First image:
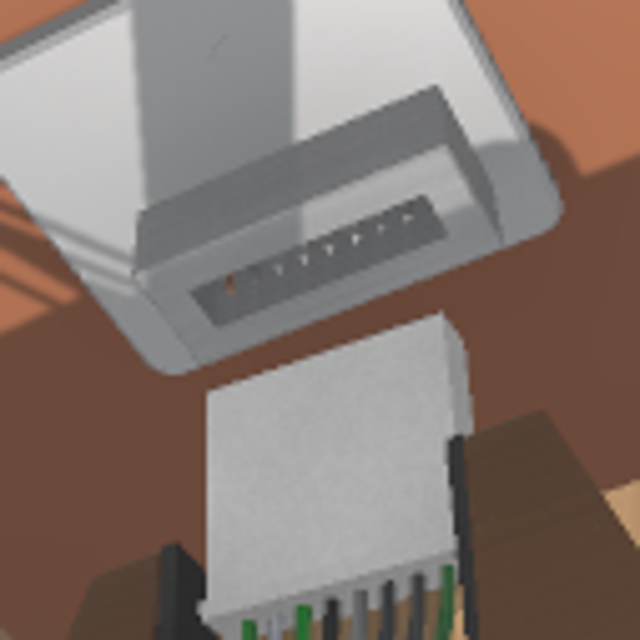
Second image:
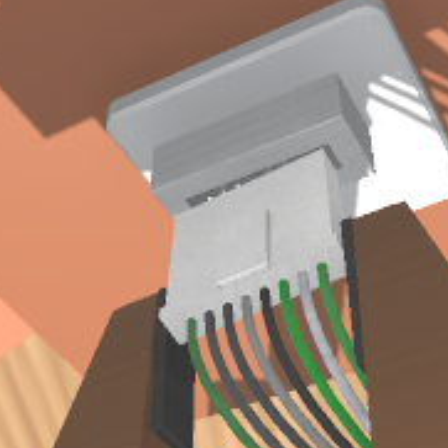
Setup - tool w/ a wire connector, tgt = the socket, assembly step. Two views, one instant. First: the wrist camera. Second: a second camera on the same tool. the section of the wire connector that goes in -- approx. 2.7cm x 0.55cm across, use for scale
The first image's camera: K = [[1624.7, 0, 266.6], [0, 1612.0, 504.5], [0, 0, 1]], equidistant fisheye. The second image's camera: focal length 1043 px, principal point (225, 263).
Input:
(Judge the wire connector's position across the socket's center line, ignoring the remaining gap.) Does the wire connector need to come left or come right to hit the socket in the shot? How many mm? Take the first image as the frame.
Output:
Left, 1.2 mm

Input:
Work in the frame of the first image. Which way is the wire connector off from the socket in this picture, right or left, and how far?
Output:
Right, 1.2 mm

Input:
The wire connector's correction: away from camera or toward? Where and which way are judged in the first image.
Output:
Toward the camera.

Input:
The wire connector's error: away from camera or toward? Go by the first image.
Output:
Away from the camera.

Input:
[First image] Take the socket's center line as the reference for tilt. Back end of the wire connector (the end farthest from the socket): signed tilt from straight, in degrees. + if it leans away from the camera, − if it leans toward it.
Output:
12°

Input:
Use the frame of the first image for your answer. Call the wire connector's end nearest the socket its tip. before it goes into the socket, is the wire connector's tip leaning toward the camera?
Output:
yes

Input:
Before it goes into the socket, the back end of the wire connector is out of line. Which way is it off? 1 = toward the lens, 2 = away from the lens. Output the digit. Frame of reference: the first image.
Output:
2
